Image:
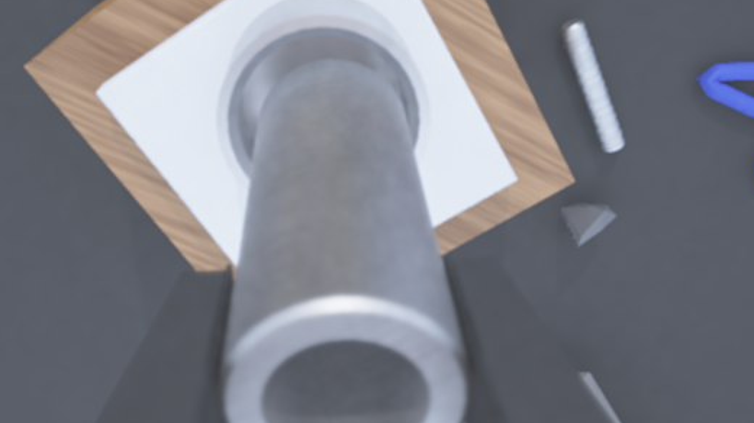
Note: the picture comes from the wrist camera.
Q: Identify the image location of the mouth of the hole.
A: x=324, y=126
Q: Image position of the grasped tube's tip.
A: x=332, y=132
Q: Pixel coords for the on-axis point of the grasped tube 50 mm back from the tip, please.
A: x=339, y=278
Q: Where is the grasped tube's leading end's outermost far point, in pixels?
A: x=338, y=198
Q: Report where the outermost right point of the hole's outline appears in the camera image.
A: x=410, y=118
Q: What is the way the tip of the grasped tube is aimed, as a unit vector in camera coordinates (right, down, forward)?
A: [-0.04, -0.58, 0.82]
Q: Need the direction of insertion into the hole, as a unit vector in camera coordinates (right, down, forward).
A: [-0.05, -0.51, 0.86]
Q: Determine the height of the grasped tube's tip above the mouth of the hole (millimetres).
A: 1 mm
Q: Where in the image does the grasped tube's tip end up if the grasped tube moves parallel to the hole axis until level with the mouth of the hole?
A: x=332, y=130
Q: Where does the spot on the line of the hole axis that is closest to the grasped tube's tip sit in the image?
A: x=324, y=128
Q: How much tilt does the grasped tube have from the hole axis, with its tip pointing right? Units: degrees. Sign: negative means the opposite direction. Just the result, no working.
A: 1
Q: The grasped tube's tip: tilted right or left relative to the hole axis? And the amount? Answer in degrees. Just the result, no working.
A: right, 1°
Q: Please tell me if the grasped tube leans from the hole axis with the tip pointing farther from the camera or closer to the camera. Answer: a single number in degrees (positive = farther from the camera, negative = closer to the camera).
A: -5
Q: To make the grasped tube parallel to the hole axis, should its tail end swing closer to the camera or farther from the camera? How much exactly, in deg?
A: closer, 5°
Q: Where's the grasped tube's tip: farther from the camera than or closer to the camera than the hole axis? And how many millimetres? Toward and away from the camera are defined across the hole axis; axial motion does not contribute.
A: farther, 1 mm
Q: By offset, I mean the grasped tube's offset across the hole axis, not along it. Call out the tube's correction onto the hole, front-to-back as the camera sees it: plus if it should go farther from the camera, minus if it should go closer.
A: -1 mm
